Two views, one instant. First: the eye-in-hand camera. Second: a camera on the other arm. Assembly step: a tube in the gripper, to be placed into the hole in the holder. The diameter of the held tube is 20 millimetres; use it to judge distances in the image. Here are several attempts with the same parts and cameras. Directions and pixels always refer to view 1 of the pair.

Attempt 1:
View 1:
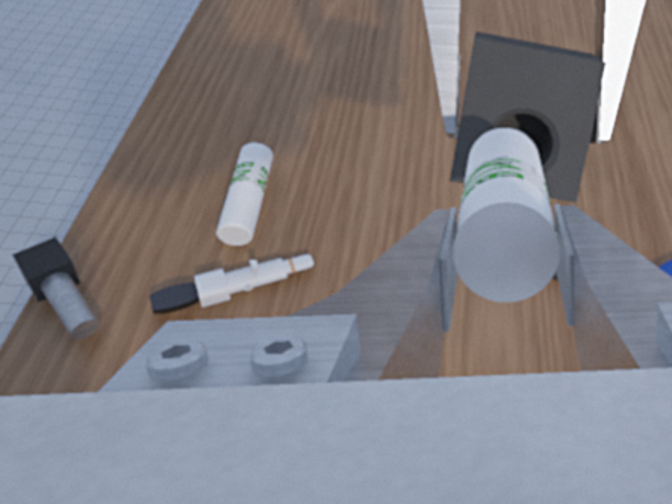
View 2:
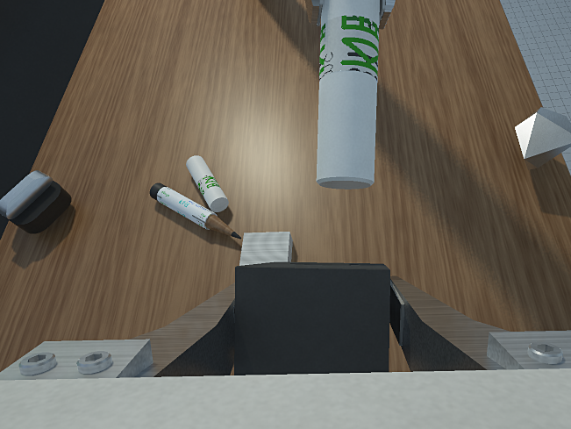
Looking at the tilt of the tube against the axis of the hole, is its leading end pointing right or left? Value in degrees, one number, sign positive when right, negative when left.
+1
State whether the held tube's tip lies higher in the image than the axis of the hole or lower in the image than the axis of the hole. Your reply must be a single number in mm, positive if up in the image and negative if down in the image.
+1.5
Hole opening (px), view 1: (522, 145)

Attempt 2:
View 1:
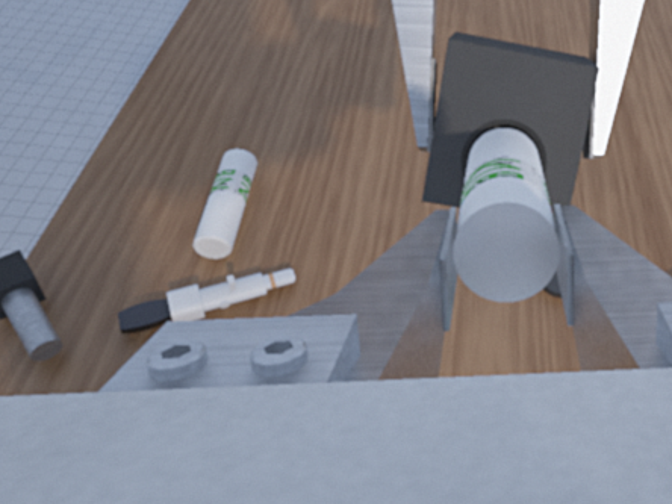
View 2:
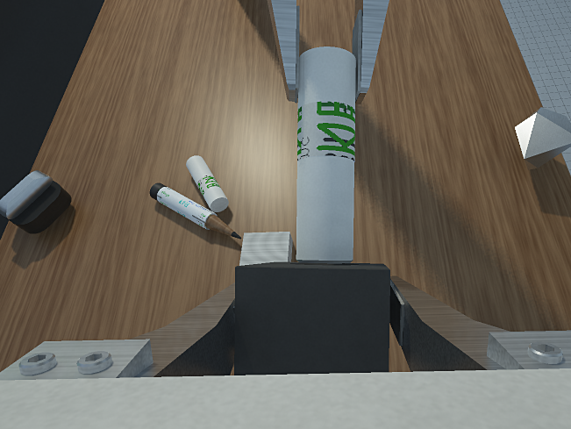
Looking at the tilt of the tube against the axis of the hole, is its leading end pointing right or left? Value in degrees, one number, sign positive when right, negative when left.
0
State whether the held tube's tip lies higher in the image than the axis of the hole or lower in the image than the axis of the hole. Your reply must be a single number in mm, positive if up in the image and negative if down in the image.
0.0
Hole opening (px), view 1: (503, 161)

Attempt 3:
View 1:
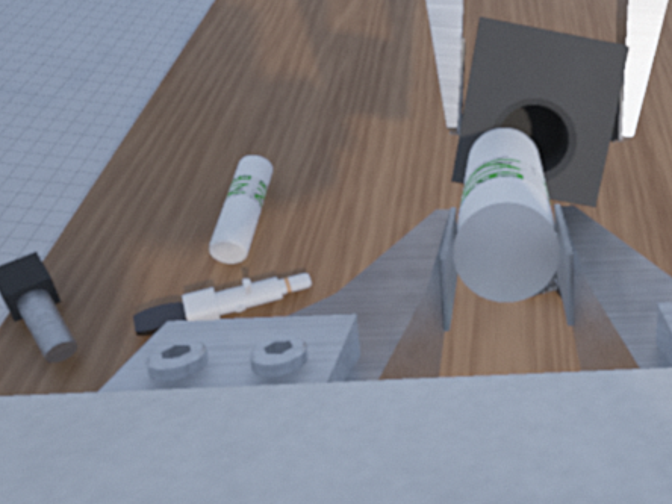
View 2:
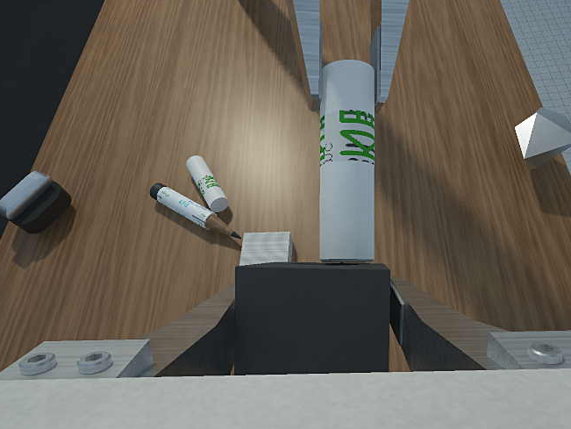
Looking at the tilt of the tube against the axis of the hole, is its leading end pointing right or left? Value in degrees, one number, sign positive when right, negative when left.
0
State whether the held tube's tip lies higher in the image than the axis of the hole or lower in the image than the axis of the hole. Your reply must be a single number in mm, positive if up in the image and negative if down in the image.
-5.9
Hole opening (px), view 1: (533, 141)
